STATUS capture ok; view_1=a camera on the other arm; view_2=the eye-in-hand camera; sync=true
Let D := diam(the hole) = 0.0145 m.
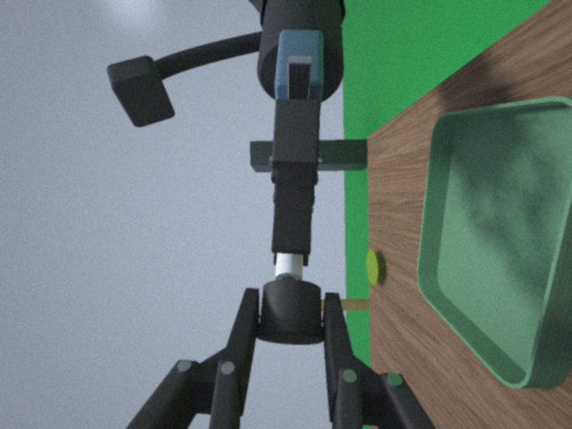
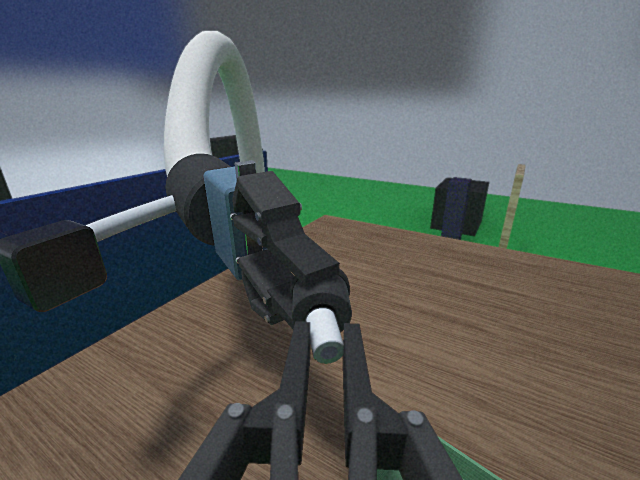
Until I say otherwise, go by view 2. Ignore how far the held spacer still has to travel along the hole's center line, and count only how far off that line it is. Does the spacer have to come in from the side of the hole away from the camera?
No

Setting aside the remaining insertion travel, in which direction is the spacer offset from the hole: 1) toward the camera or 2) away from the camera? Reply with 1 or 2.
1

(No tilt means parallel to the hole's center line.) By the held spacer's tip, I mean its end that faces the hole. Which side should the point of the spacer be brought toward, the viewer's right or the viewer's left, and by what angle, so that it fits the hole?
The viewer's right, 7°

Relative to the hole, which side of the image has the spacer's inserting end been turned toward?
Left

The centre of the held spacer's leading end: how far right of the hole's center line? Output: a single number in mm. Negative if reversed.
-1
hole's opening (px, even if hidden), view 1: (292, 288)
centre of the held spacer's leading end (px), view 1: (288, 279)
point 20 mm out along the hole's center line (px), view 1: (293, 252)
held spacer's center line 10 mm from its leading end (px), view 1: (289, 261)
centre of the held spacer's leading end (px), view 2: (320, 319)
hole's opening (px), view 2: (322, 316)
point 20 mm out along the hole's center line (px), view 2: (324, 347)
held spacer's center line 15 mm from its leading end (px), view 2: (326, 343)
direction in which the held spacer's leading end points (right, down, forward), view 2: [-0.17, -0.47, 0.87]
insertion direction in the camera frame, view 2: [-0.05, -0.47, 0.88]
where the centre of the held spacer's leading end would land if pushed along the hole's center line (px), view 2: (320, 313)
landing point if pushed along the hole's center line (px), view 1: (288, 287)
